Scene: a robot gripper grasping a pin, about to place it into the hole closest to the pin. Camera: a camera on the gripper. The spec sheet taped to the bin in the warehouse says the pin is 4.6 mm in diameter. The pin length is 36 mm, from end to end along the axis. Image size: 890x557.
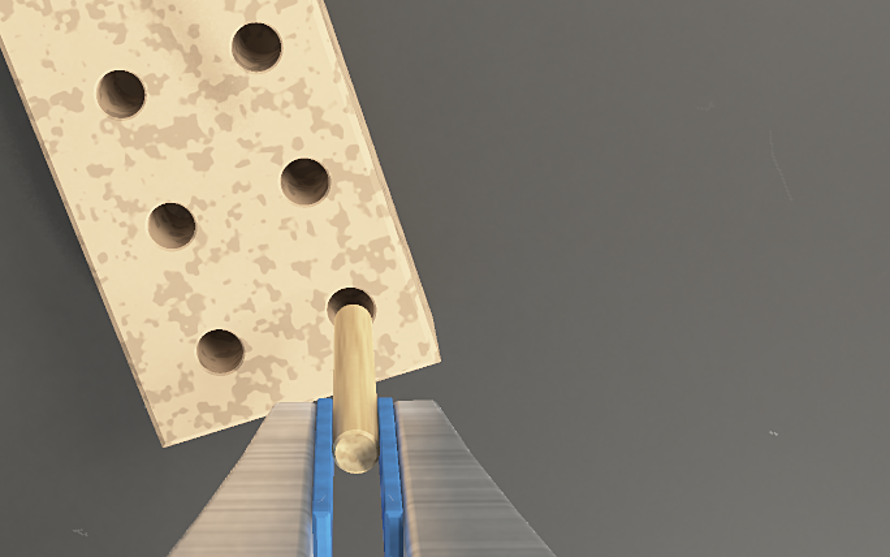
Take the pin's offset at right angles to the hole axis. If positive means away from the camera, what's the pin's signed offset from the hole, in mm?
-3.8 mm

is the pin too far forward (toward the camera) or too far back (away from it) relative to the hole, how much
too far forward, 3.8 mm
